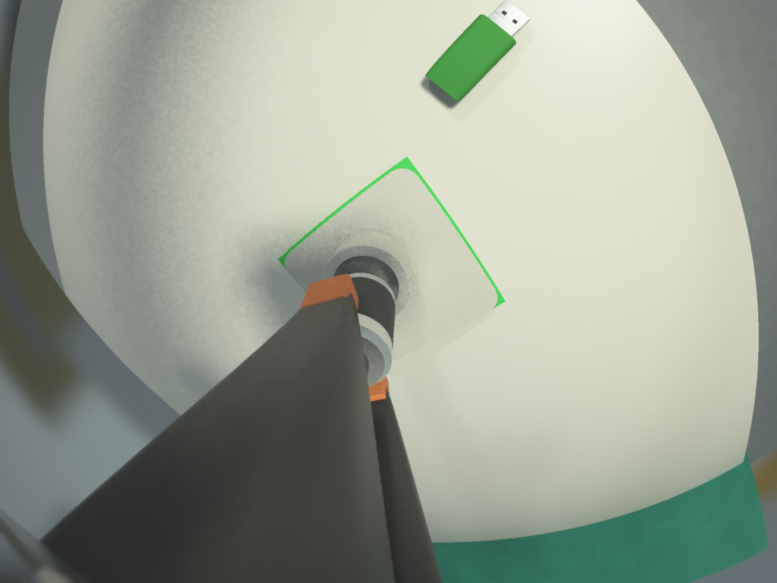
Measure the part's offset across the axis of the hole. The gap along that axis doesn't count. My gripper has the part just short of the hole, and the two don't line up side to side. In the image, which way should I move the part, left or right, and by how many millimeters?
Left, 1.1 mm
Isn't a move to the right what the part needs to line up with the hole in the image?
No
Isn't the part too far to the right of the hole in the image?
Yes
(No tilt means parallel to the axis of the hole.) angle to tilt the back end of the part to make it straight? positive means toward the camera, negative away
-2.9°
